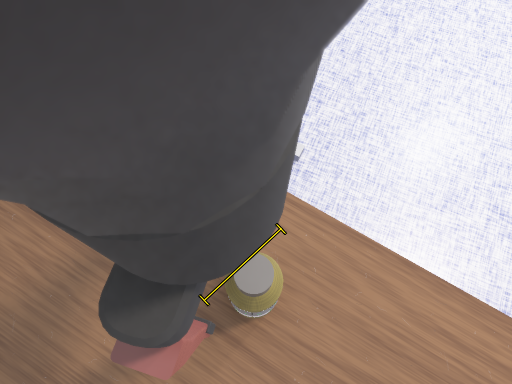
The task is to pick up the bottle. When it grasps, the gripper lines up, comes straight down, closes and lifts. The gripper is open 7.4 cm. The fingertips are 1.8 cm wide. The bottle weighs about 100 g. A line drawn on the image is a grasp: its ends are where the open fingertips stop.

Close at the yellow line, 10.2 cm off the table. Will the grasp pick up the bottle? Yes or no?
Yes

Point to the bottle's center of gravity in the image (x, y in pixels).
(253, 286)
